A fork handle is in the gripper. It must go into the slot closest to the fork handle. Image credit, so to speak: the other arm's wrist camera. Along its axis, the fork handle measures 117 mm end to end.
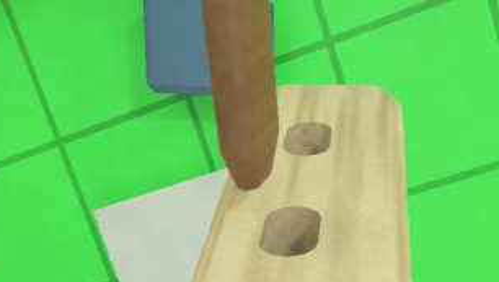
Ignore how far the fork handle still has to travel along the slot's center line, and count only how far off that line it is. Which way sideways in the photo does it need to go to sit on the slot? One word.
right
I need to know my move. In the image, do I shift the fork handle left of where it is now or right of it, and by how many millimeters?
Right of it, 3 mm
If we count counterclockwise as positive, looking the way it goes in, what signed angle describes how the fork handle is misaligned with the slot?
-15°
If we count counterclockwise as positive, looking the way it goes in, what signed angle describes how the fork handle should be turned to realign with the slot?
15°
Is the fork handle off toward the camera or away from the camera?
away from the camera
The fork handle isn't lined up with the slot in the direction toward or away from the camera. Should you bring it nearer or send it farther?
Nearer
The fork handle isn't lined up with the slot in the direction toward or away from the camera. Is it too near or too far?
Too far
